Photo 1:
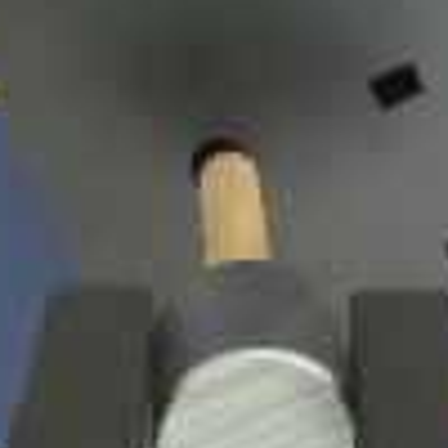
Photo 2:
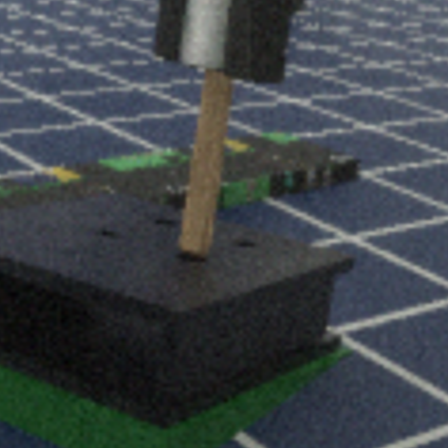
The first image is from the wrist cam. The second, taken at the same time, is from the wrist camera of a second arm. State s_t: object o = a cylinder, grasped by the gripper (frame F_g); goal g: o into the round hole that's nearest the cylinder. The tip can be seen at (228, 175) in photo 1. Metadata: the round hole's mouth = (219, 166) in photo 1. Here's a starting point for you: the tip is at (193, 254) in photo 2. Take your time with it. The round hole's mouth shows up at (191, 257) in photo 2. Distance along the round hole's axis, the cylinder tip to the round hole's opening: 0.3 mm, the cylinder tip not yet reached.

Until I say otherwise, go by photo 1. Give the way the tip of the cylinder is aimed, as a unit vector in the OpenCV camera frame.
[-0.04, -0.24, 0.97]
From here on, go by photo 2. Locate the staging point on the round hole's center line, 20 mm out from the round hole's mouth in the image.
(205, 150)
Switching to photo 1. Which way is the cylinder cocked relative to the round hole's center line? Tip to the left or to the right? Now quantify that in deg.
3.6° left
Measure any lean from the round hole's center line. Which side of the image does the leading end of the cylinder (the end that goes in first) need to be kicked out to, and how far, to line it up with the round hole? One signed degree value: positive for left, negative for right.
-3.6°
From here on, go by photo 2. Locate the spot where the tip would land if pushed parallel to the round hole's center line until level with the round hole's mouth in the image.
(193, 256)
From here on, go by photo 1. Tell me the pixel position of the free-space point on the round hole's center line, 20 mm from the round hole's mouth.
(214, 241)
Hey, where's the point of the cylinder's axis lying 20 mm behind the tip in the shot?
(238, 266)
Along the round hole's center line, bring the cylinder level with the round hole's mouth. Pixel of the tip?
(228, 174)
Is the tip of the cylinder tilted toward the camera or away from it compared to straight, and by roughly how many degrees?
Toward the camera, 3.7°
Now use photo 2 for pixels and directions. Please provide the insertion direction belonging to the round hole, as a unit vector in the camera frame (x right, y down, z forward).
[-0.09, 0.97, 0.25]
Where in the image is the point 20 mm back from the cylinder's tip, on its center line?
(209, 147)
